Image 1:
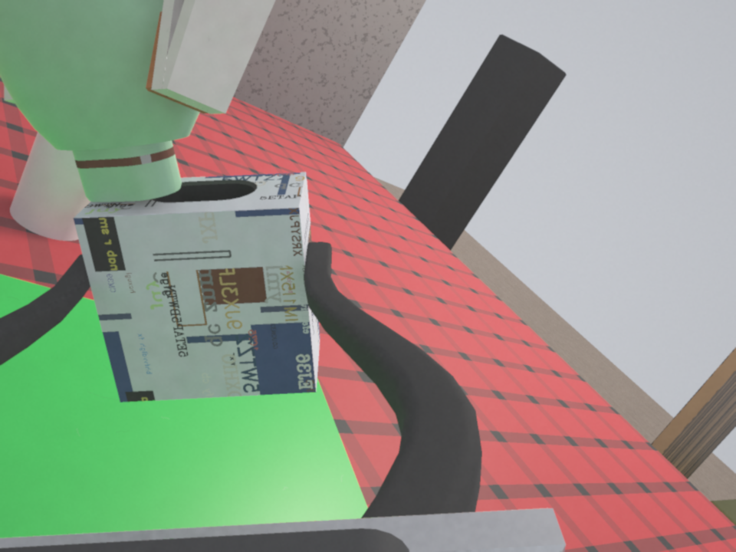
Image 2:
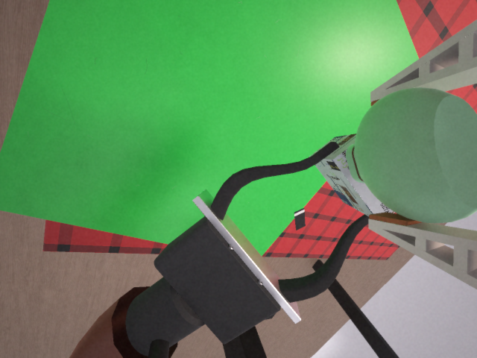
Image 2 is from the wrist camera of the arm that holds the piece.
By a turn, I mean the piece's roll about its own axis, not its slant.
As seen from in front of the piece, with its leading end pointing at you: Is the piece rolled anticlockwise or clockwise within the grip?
Clockwise
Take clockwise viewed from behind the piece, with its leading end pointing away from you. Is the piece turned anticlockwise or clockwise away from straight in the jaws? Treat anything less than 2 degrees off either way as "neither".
Anticlockwise
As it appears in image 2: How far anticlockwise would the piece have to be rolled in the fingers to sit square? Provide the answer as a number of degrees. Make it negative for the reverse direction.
-16
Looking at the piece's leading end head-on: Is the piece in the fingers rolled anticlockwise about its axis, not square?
No
